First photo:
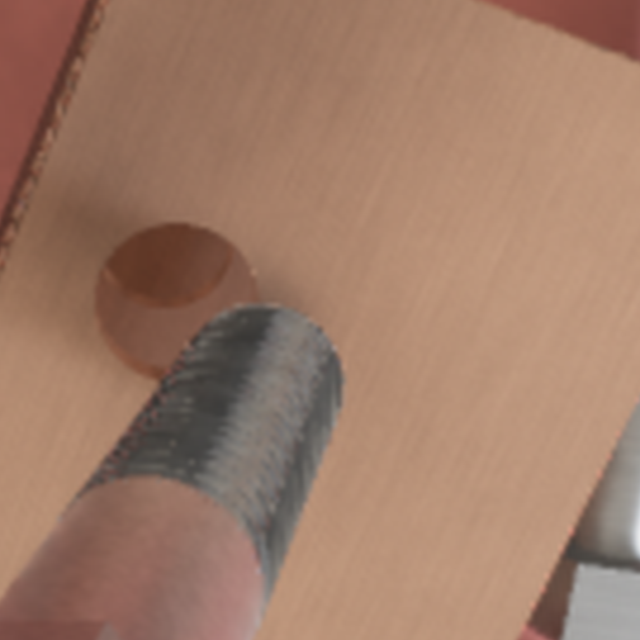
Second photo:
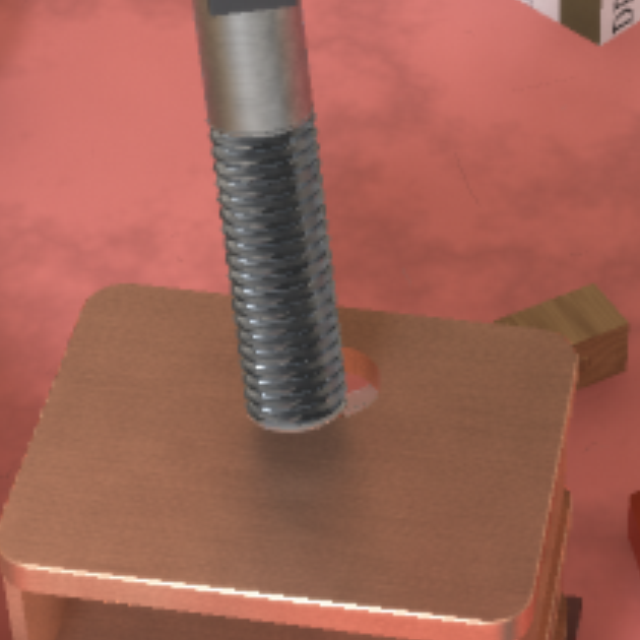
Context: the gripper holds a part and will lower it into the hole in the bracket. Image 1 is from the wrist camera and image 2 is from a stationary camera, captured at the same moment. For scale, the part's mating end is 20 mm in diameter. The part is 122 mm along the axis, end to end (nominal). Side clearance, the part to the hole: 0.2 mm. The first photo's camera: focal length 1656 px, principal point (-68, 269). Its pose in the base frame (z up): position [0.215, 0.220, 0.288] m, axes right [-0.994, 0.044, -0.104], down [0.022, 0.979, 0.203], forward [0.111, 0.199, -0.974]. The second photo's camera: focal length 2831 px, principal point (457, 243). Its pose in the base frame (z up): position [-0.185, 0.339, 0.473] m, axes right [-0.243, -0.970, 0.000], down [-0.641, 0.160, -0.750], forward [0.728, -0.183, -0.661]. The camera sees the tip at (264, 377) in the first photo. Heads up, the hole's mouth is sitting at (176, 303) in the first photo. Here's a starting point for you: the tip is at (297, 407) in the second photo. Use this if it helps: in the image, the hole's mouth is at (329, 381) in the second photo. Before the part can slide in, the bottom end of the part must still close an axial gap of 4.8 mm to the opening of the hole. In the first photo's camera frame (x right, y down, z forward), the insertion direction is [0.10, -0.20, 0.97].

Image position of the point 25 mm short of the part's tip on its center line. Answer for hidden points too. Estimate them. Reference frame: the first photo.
(228, 442)
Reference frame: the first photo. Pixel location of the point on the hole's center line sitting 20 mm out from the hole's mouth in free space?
(182, 342)
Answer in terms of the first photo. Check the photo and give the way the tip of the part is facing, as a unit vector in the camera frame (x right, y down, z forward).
[0.34, -0.22, 0.91]
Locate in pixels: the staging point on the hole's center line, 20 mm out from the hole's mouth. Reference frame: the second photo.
(326, 306)
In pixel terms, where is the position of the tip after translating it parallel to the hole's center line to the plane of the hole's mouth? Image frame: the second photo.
(298, 425)
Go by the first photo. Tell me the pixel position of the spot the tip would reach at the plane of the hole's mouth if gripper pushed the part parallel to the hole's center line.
(260, 367)
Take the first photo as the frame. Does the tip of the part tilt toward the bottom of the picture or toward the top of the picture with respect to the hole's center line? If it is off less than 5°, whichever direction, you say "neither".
neither
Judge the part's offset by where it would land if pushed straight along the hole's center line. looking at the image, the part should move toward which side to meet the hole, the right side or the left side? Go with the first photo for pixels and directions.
the left side
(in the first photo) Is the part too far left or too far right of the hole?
right
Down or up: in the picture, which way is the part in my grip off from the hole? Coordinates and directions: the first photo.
down
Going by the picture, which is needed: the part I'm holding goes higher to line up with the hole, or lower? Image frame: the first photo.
higher
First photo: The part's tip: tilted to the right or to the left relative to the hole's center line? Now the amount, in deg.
14° right
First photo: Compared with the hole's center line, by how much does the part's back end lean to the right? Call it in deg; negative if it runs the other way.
-14
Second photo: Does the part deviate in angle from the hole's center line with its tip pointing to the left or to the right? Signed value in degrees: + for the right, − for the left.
4
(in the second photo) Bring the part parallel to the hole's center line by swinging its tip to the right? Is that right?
No
